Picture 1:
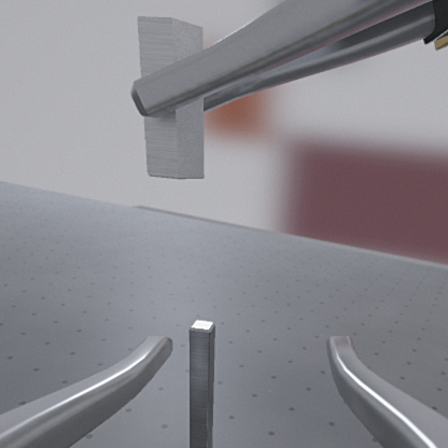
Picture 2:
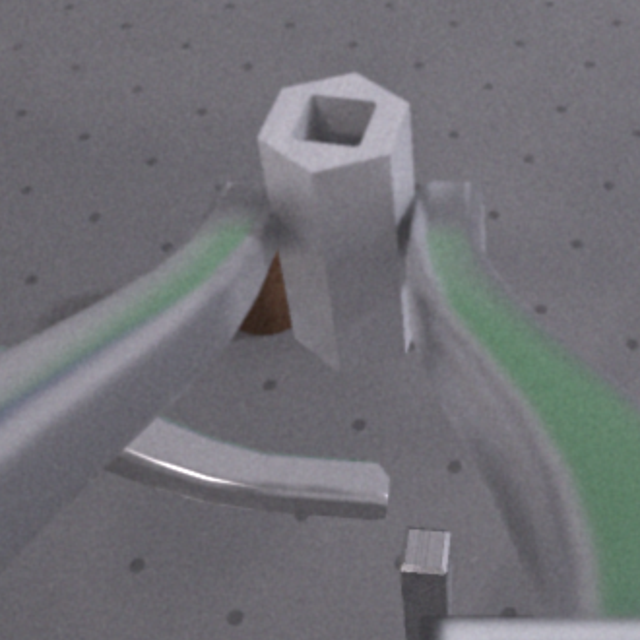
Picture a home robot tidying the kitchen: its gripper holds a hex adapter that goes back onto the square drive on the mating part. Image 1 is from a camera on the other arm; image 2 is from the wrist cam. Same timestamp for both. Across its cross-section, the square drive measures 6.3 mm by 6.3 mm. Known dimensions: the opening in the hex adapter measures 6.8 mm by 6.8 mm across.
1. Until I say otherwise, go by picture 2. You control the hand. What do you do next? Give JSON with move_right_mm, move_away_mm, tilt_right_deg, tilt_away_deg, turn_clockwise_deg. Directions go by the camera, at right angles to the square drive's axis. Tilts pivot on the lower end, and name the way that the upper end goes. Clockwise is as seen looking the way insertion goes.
{"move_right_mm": 5.8, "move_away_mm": -6.4, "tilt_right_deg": 0, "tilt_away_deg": -1, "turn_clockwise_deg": -6}
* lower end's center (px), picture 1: [175, 176]
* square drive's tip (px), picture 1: [202, 324]
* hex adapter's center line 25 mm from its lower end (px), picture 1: [170, 53]
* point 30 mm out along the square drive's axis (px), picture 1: [203, 223]
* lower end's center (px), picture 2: [359, 322]
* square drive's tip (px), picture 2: [425, 547]
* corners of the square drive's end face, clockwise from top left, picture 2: [408, 527], [446, 531], [442, 568], [403, 565]
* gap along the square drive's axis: 42 mm
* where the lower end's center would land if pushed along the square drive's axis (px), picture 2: [379, 509]
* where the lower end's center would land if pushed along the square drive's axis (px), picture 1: [178, 332]
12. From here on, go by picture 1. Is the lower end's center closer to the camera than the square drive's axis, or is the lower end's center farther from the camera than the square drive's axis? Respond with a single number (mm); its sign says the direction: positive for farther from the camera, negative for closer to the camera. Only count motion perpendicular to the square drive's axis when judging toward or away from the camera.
-5
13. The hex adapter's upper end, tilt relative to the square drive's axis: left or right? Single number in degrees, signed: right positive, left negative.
-1
